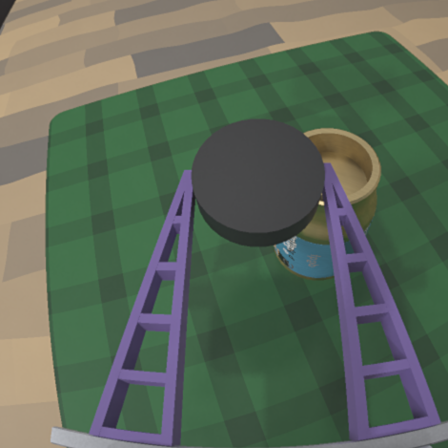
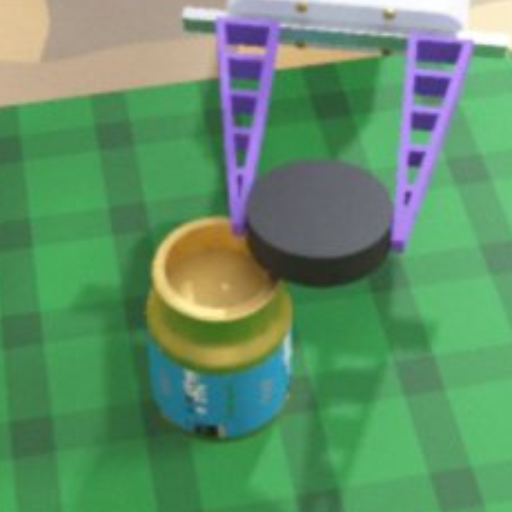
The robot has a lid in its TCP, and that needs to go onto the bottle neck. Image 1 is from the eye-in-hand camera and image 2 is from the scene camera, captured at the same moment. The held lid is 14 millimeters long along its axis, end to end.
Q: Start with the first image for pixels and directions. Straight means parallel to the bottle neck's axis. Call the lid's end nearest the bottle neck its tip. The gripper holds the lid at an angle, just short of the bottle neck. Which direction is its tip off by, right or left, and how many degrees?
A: Left, 2 degrees
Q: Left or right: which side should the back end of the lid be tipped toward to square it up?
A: Left
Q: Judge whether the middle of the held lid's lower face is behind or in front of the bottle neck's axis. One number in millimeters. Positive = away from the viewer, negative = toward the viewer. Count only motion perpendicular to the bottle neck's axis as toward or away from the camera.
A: -19.9
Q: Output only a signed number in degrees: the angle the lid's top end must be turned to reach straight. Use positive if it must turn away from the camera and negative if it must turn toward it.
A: 7
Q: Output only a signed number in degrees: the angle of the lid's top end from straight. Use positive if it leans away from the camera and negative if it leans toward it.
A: -7
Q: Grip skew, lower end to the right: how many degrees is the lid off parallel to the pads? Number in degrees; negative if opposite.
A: -1
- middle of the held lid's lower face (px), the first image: [258, 189]
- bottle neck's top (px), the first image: [331, 162]
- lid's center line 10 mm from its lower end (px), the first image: [258, 176]
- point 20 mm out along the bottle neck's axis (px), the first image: [337, 130]
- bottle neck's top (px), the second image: [217, 265]
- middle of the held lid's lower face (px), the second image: [318, 236]
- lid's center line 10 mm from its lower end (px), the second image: [319, 215]
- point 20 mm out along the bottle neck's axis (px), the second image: [216, 227]
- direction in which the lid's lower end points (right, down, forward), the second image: [0.03, 0.81, 0.58]
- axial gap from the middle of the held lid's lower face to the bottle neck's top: 3.4 mm
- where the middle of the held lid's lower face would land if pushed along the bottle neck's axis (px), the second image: [318, 242]
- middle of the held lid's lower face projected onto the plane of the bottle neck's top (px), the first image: [258, 193]
